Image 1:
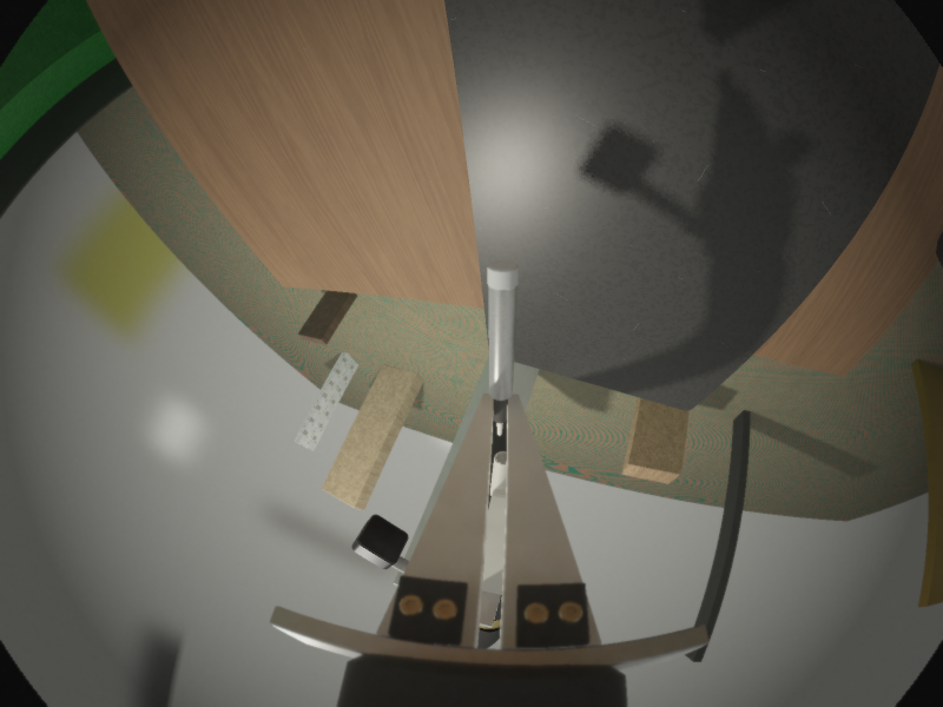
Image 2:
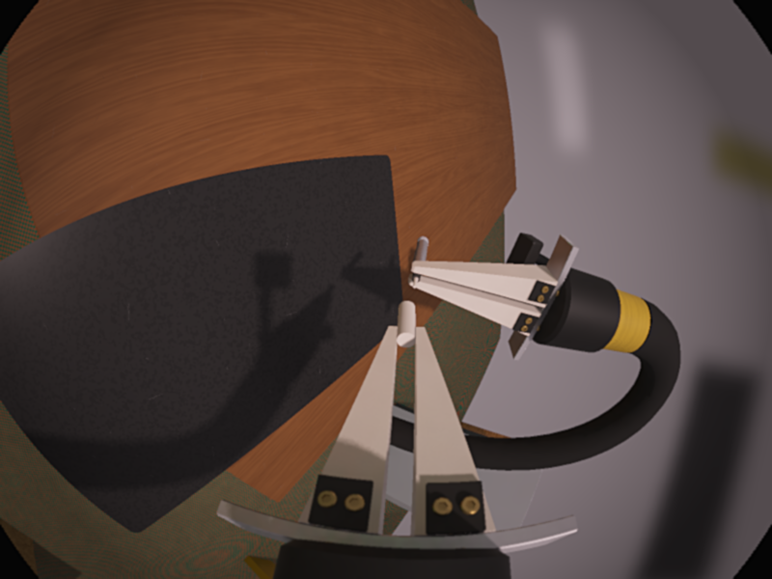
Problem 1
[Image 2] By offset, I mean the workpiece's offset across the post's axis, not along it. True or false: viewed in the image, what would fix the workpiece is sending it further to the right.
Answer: True

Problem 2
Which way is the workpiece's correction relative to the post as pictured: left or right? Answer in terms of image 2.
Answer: Right

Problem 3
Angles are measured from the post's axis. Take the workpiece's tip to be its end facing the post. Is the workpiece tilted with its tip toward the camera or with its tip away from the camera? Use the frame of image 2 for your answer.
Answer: It's tilted 3° with its tip away from the camera.

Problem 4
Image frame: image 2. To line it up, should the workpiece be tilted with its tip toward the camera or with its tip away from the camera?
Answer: Tilt it 3° with its tip toward the camera.

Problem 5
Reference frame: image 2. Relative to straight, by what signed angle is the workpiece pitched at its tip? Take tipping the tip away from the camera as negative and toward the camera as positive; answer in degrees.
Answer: -3°

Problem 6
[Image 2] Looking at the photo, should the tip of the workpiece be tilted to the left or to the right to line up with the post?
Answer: To the right.

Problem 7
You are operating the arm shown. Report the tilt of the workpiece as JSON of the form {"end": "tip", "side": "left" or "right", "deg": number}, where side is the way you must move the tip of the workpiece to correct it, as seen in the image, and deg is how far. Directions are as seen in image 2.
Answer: {"end": "tip", "side": "right", "deg": 6}

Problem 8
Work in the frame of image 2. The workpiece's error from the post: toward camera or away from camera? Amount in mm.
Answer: Away from camera, 2.4 mm.

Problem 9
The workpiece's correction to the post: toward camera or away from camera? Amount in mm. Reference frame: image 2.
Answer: Toward camera, 2.4 mm.

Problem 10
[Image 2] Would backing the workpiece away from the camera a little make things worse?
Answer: Yes
